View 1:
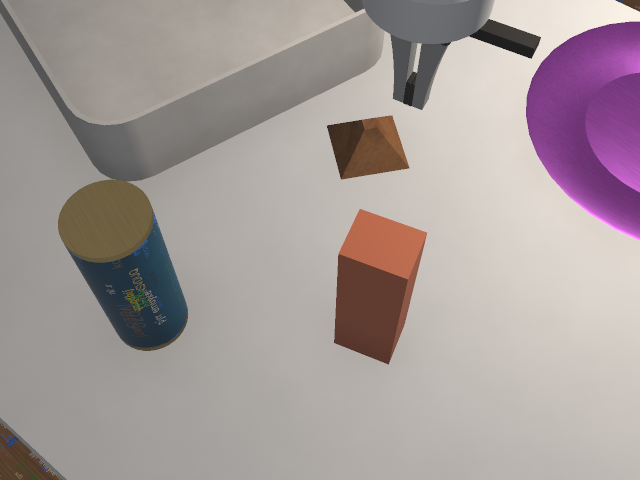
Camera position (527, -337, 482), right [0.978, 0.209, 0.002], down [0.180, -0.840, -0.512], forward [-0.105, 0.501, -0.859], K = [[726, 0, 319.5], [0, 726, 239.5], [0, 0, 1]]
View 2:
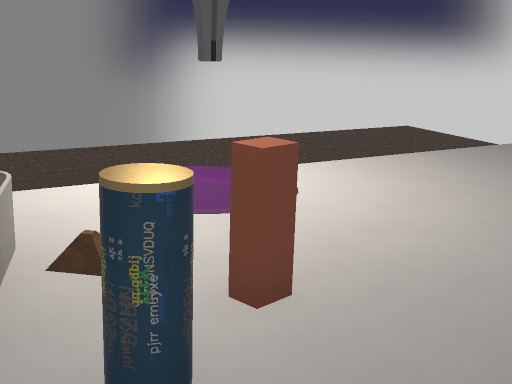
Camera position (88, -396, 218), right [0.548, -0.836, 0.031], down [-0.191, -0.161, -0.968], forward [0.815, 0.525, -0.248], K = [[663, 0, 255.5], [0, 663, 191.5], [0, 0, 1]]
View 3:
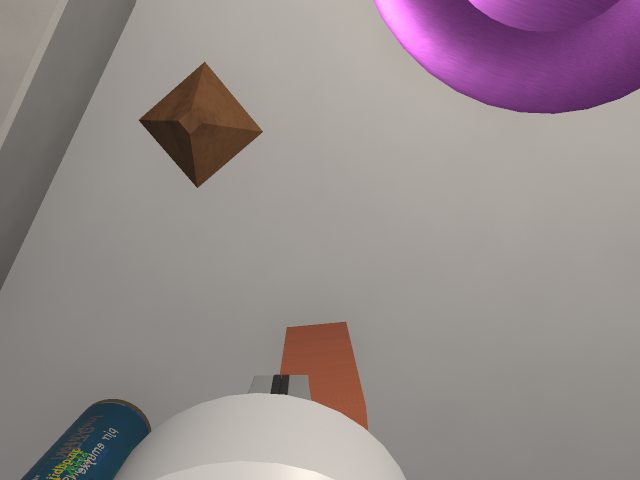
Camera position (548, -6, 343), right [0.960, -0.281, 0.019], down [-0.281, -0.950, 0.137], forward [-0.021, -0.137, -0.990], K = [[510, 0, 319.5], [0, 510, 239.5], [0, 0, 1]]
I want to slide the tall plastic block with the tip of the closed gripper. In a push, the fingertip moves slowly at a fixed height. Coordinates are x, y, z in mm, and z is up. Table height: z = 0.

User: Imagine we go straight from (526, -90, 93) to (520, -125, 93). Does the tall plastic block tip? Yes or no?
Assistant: Yes
